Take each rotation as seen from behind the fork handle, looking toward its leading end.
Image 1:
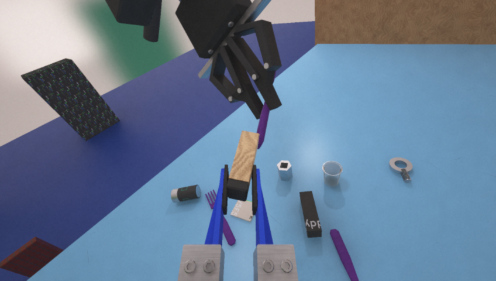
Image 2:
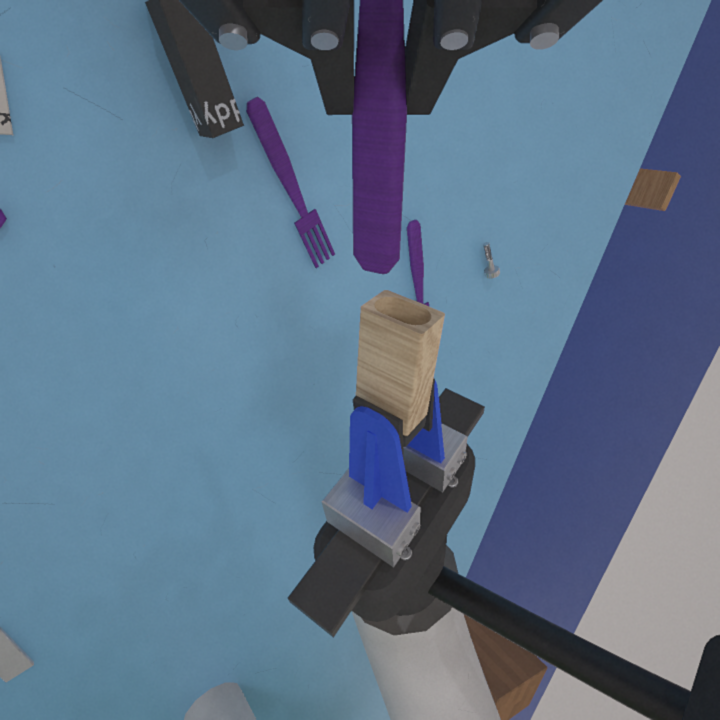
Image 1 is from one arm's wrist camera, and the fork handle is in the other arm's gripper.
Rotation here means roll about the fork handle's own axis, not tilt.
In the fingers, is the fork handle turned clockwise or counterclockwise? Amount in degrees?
clockwise, 26°
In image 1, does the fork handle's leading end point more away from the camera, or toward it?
toward
